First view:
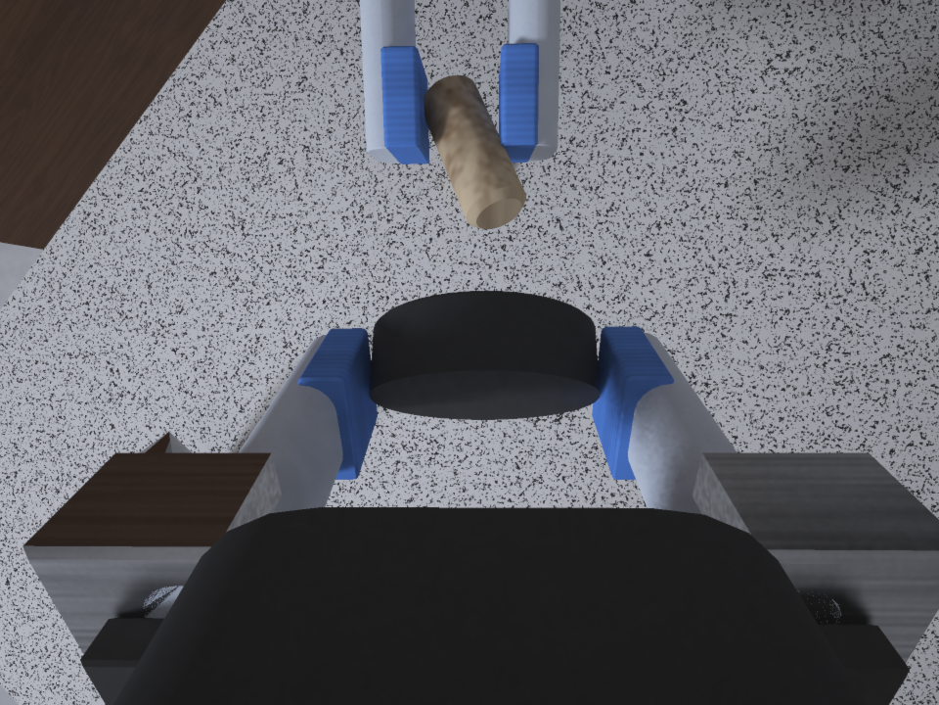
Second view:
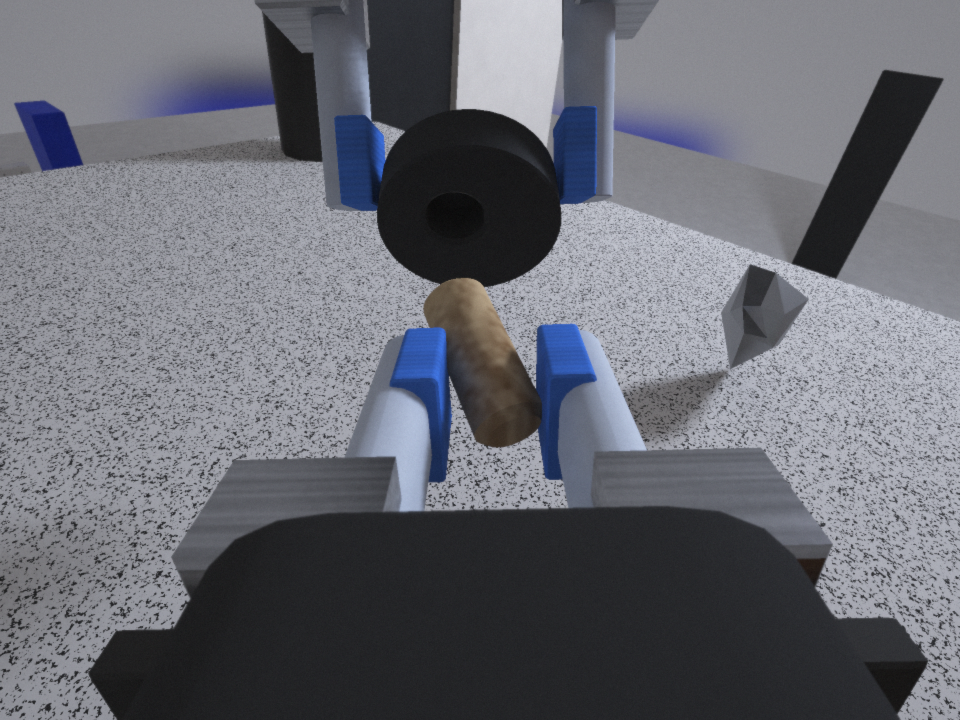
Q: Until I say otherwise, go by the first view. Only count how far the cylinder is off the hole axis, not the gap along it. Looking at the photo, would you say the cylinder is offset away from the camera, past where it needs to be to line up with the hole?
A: No
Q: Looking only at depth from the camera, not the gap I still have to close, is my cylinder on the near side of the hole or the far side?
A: It's on the near side.
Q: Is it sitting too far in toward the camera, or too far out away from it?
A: Too far in toward the camera
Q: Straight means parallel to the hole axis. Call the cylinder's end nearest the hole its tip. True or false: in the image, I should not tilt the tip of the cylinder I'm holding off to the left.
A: False
